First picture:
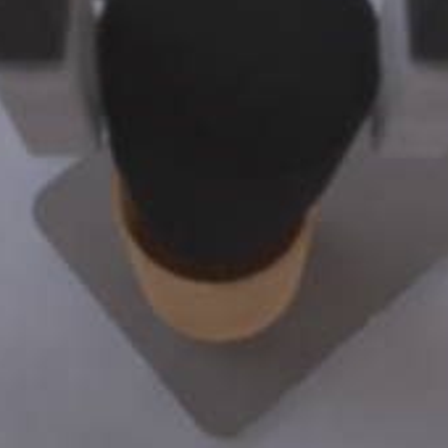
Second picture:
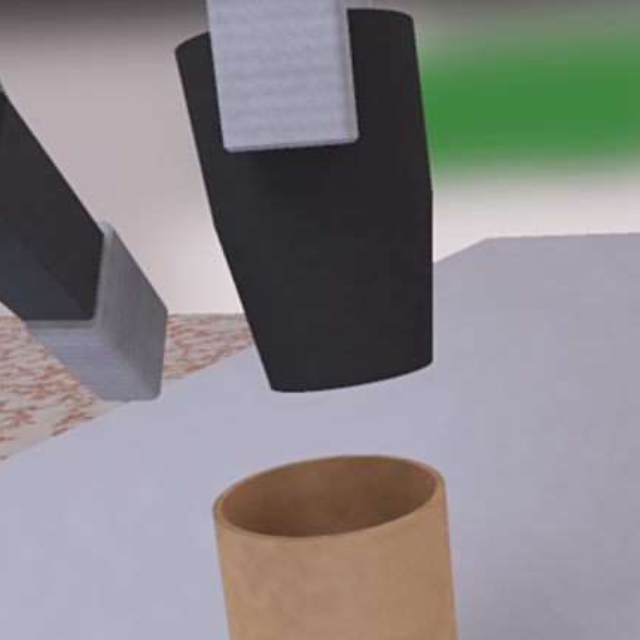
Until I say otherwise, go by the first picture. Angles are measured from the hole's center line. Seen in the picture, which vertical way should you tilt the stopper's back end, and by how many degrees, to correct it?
Down, 5°

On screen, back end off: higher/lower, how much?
Higher, 5°

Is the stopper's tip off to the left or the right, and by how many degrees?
The left, 5°

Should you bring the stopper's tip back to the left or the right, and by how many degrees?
The right, 5°

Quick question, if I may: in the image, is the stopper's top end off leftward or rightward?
It is off 5° rightward.

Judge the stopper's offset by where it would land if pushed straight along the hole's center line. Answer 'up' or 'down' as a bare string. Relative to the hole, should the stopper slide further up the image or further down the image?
up

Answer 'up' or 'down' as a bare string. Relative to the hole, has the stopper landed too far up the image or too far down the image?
down
